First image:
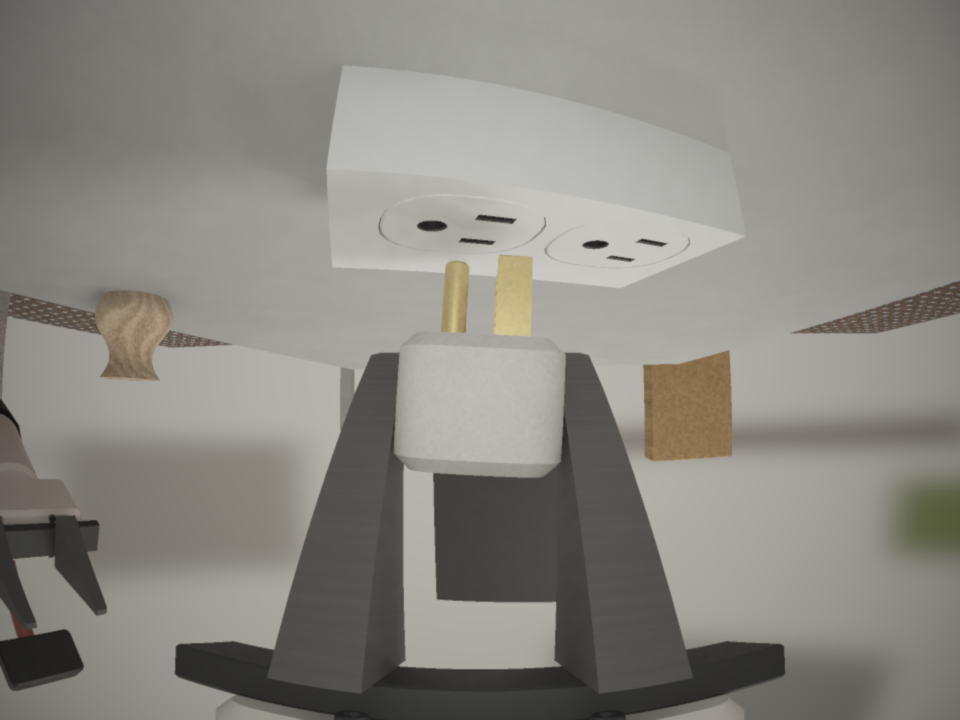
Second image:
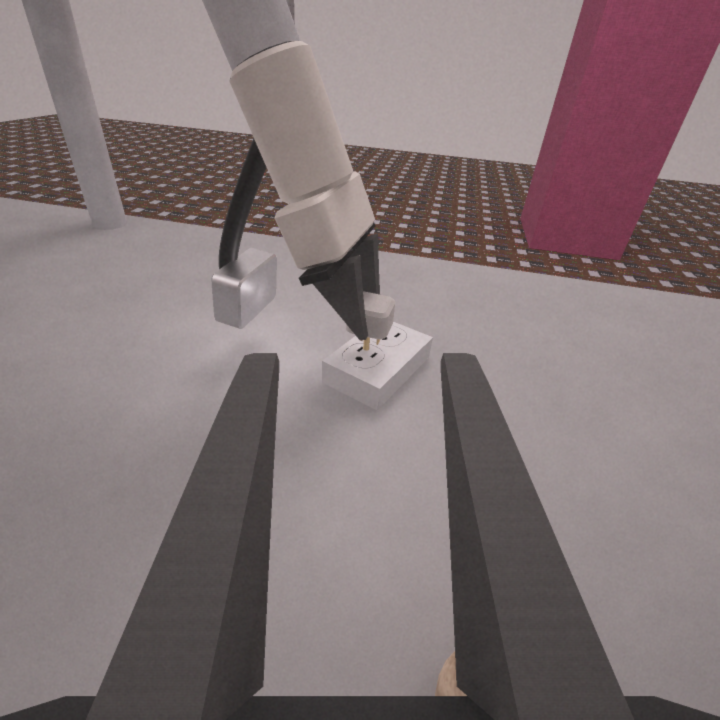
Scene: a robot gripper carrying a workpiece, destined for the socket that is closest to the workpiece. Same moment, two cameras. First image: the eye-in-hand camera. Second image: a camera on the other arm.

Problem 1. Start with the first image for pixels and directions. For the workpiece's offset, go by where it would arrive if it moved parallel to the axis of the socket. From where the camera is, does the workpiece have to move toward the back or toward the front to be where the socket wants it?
front

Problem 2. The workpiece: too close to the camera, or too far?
Too far

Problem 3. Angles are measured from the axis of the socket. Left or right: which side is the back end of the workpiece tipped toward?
Left

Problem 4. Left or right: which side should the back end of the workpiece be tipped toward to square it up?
Right

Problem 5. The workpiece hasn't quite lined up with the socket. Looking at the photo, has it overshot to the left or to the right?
It has overshot to the right.

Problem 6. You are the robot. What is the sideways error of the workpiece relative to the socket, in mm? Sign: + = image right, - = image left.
+5.1 mm

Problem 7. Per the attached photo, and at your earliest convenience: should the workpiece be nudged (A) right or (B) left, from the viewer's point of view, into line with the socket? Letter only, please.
B
